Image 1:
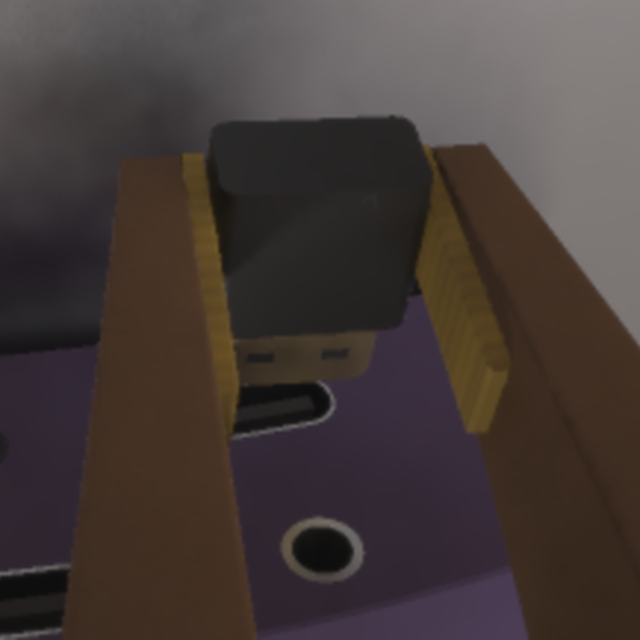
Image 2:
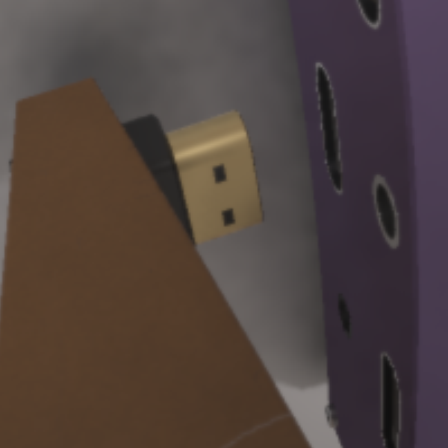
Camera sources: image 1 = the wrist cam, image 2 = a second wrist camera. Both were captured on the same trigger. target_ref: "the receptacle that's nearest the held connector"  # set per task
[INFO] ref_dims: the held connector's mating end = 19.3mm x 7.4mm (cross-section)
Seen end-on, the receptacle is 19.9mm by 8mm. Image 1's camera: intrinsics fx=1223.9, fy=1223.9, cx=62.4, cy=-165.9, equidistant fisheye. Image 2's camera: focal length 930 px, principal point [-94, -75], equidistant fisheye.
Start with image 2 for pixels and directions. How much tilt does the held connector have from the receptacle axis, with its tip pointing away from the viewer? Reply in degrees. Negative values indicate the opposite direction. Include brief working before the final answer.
If it were straight, the held connector would be seen about 82° from end-on
It's seen about 82° from end-on
Its back end leans 82 - 82 = 0°
=> 0
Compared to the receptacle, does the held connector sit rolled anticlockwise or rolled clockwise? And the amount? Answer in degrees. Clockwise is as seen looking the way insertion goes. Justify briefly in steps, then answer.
Across its tip, its midline runs from [241, 115] to [258, 214]
Matched to the receptacle, that would run from [237, 108] to [262, 222]
So it's rolled about 12° clockwise
=> Clockwise, 12 degrees
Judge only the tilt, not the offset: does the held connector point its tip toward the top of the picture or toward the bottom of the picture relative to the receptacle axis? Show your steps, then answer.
Tip at [250, 167]
10 mm back along its center line: [182, 190]
If it were straight, that would be at [181, 185]
The difference has a component of 5.5 px toward the bottom of the picture
At about 7.15 px/mm, that's 5.5 / 7.15 = 0.8 mm
Its back end leans asin(0.8 / 10) = 5° that way, so its tip points toward the top of the picture
=> Up
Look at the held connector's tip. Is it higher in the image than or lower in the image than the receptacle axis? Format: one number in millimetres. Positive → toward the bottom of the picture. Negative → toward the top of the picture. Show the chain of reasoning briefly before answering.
Tip at [250, 167], receptacle at [329, 129]
Gap along the axis ≈ 13.3 mm
Pushed straight in, it lands at [339, 142]
Its miss has a component of 15.4 px toward the bottom of the picture
Scale that way ≈ 6.98 px/mm
Offset = 15.4 / 6.98 = 2.2 mm
=> 2.2
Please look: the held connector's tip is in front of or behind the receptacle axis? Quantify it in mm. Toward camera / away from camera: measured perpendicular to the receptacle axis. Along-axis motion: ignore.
In front, 4.2 mm
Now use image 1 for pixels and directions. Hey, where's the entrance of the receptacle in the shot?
[256, 407]
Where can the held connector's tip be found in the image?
[288, 360]
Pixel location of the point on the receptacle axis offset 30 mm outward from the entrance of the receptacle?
[294, 227]
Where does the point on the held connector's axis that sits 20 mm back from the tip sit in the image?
[308, 237]
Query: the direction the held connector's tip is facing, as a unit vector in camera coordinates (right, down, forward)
[0.00, 0.91, 0.41]
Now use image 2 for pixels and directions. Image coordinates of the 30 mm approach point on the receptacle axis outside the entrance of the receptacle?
[130, 181]
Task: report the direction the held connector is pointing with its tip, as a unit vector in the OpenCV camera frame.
[0.94, -0.31, -0.14]
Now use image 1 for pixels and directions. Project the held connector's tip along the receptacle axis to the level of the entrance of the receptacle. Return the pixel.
[270, 434]
